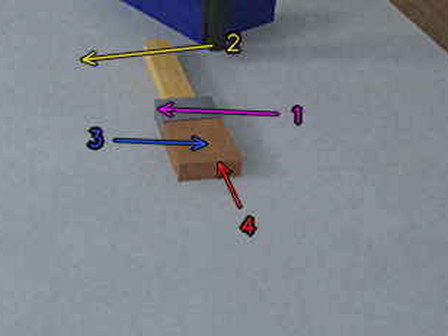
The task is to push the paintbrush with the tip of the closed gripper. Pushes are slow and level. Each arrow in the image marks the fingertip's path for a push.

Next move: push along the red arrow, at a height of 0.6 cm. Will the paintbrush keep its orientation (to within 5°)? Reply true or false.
true
